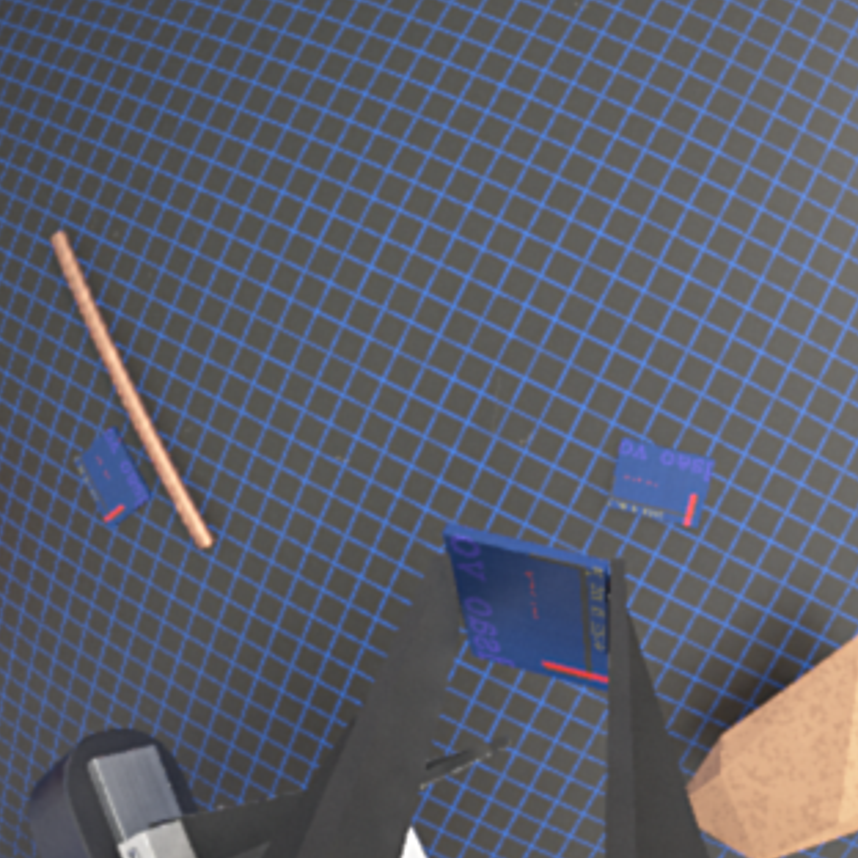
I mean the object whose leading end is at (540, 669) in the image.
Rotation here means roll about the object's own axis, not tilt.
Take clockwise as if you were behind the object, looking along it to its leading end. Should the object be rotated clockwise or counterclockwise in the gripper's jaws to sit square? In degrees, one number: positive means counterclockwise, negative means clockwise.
16
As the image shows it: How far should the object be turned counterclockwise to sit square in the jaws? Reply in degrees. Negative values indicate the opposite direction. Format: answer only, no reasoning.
16
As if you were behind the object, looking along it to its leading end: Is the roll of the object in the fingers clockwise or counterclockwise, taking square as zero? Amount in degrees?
16° clockwise
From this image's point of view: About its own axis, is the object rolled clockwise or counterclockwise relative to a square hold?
clockwise
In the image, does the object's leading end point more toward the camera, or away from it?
away
